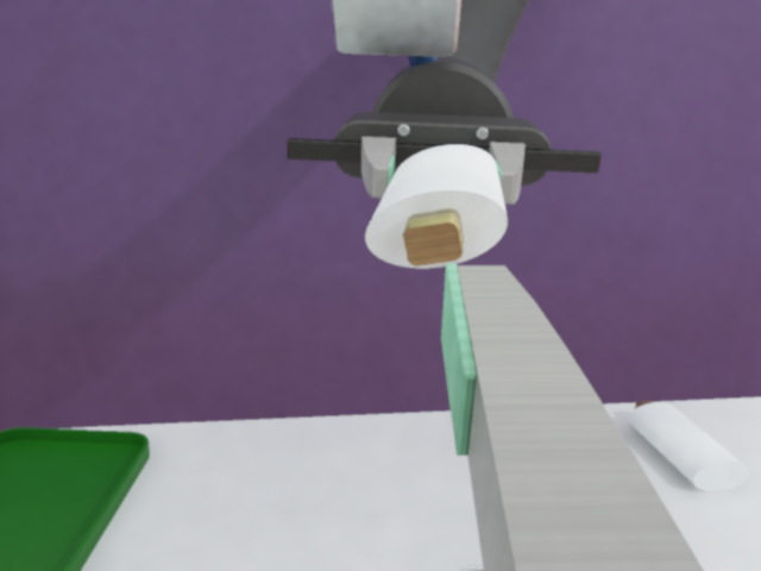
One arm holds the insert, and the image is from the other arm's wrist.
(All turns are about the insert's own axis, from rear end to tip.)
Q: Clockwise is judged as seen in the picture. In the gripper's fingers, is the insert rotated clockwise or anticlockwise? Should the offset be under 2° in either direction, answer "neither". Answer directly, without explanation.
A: Anticlockwise
